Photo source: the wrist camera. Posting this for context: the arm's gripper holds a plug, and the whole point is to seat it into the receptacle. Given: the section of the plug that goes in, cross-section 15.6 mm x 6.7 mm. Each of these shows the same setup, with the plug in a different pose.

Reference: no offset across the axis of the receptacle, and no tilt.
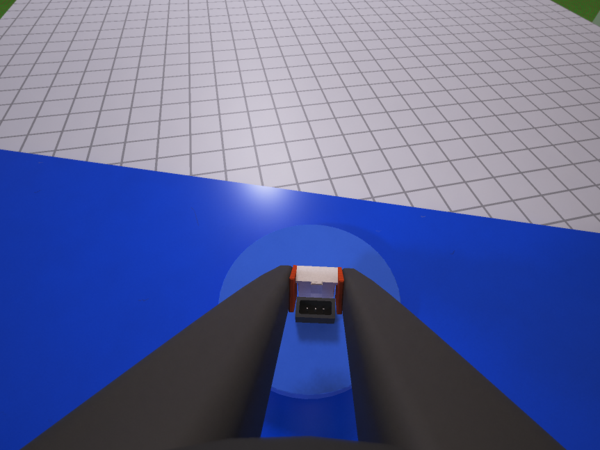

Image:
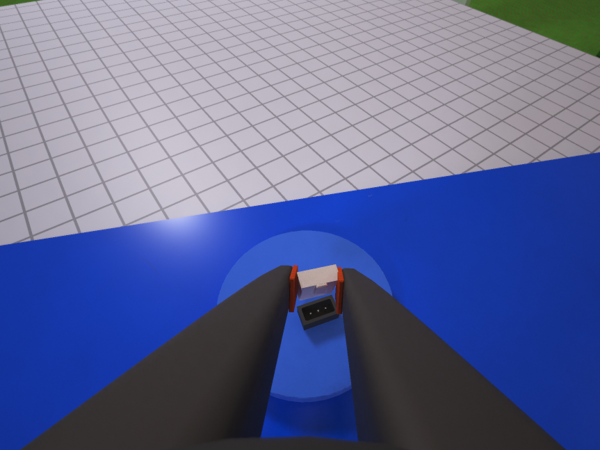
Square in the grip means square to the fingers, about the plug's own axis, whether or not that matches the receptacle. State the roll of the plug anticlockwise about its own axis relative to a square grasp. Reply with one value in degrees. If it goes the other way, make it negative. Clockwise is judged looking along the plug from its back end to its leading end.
19
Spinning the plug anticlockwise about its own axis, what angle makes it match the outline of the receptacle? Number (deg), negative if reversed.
4
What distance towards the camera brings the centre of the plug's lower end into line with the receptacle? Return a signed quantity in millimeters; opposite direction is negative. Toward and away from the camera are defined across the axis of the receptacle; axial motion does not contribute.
-0.9

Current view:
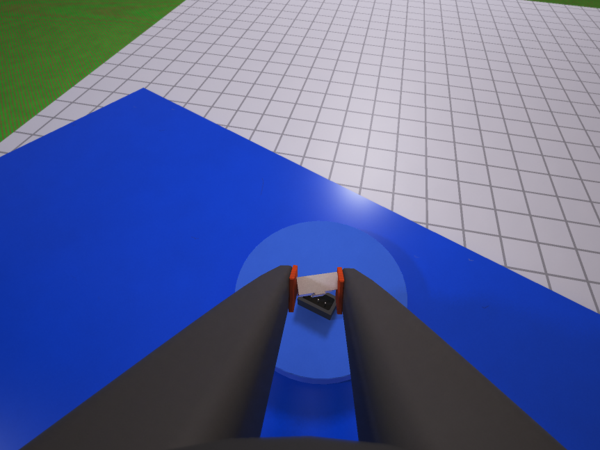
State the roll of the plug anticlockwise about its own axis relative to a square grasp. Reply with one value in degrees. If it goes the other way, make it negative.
12
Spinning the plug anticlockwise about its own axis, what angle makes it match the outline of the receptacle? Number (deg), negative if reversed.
-38
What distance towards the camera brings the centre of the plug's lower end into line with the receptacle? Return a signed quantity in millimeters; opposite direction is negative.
-5.7

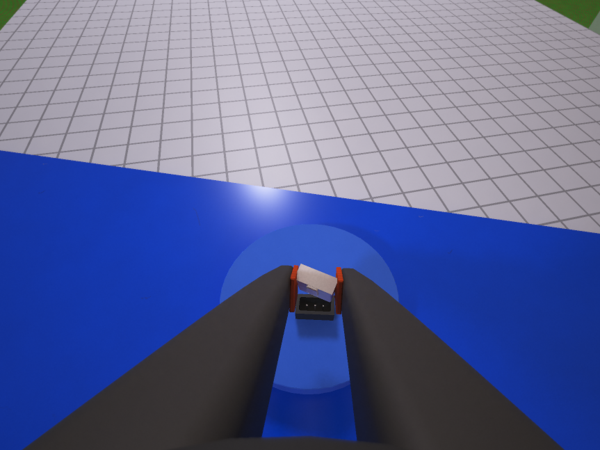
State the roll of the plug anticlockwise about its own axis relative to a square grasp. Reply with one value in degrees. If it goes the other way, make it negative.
-21
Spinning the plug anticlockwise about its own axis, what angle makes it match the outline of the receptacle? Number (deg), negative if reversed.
21
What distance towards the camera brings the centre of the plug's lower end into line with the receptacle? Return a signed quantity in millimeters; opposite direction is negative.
-1.7

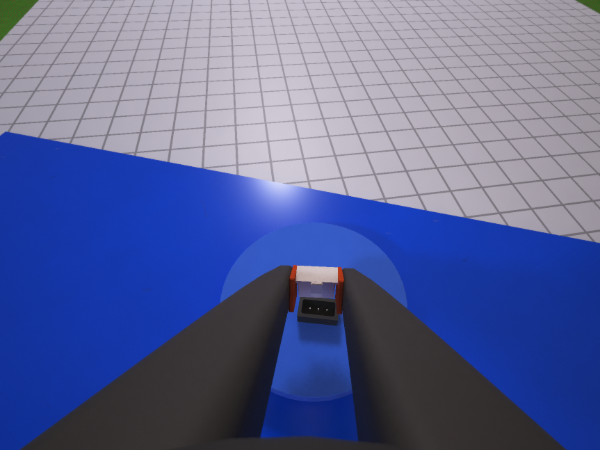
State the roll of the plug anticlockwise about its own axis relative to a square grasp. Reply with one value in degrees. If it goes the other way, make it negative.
0
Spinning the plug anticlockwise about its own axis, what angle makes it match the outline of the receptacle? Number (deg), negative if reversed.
-4
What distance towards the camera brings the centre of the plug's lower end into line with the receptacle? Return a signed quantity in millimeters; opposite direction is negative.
1.8

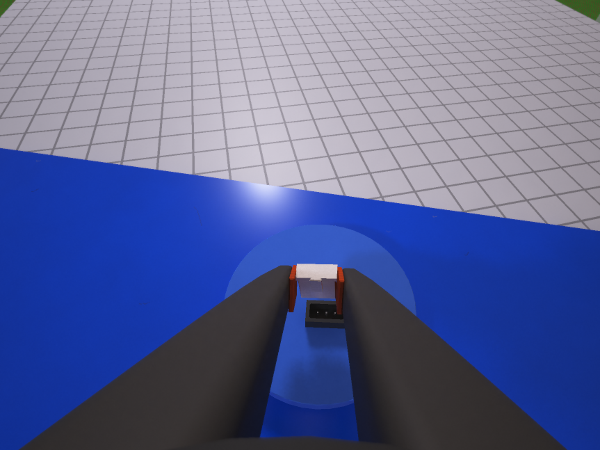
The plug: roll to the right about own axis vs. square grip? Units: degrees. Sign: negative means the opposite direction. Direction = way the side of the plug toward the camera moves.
-2
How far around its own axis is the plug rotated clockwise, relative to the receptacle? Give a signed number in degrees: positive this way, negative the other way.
2
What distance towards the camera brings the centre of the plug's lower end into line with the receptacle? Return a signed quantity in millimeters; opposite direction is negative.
3.8

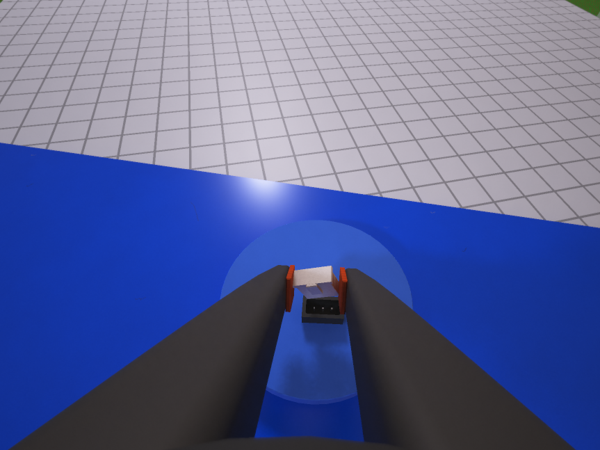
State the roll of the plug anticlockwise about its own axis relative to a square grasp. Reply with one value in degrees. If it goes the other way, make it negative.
1
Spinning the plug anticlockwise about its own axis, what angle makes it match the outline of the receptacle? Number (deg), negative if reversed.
0
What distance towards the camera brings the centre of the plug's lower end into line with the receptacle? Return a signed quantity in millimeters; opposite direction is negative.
3.5

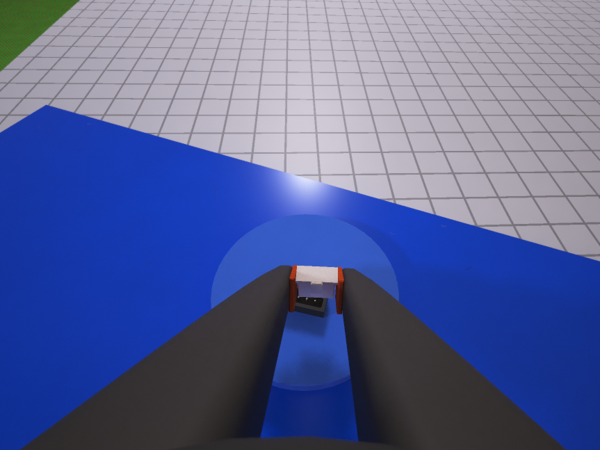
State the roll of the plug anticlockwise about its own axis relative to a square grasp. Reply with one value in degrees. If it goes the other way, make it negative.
0
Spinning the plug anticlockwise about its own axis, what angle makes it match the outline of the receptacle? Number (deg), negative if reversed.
-11
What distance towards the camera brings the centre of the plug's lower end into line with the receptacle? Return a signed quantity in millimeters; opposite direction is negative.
-2.2
